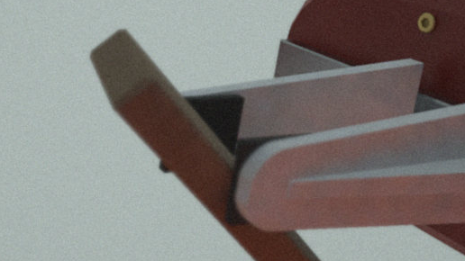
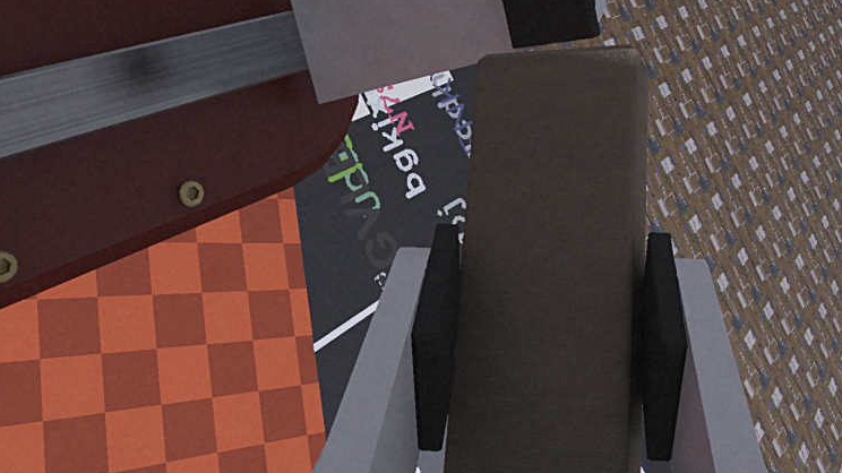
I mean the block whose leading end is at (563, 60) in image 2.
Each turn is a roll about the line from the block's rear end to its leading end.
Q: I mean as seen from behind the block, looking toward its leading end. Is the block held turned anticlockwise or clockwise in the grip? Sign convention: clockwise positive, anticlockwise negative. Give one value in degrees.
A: -16

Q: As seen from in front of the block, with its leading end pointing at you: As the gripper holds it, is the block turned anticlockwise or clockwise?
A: clockwise

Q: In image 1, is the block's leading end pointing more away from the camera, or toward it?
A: toward
